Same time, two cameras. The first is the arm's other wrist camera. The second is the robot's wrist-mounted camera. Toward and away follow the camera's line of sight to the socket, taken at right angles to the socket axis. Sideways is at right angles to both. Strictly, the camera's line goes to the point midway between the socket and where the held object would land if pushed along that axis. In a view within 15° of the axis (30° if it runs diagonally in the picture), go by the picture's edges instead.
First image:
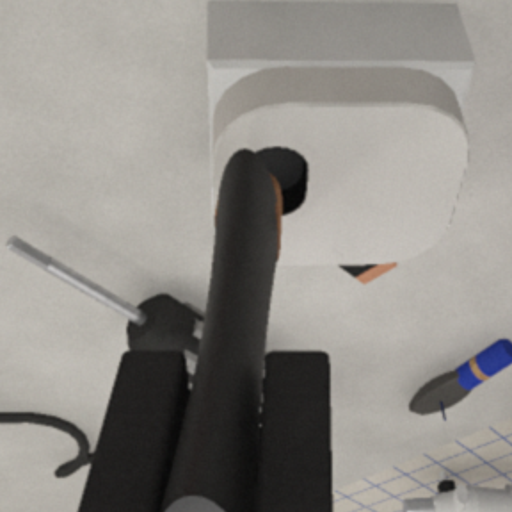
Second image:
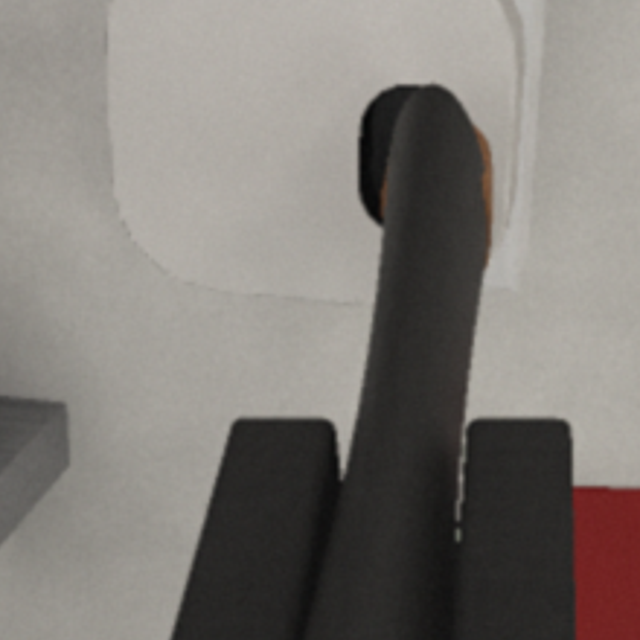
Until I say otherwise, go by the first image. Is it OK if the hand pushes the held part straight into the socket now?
No. Tilt the held part's back end 4.6° to the right and 15.1° further from the camera, pivoting on its tip. Turn it 3.5° clockwise, as seen from its back end. Shift the held part 4 mm to the right. Then slide it straight in.
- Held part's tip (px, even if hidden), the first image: (251, 205)
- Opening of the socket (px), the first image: (274, 183)
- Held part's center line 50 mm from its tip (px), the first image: (225, 419)
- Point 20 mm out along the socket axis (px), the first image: (280, 271)
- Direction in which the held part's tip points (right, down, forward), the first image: [0.02, -0.57, 0.82]
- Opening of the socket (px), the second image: (410, 162)
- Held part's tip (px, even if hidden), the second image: (442, 177)
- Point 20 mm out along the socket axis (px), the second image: (374, 219)
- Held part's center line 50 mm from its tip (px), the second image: (400, 525)
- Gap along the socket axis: 5 mm
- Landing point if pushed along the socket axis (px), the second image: (450, 164)
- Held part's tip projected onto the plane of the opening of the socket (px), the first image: (250, 184)
